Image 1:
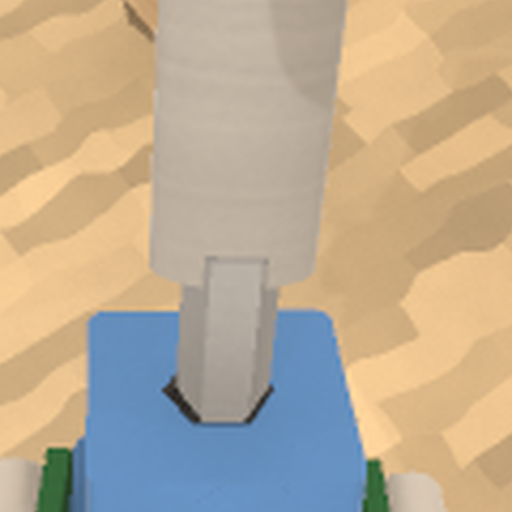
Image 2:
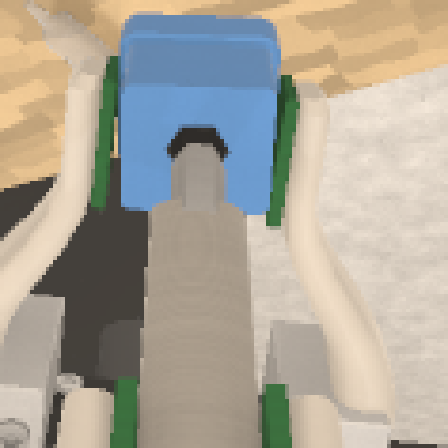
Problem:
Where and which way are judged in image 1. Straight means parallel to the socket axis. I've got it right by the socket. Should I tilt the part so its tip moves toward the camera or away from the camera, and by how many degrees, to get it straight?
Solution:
Tip toward the camera, 3°
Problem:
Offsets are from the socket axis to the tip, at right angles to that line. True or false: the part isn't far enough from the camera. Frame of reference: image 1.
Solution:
True
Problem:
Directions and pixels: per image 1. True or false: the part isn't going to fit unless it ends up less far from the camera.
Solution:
False
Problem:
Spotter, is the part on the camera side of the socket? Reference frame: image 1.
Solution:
Yes
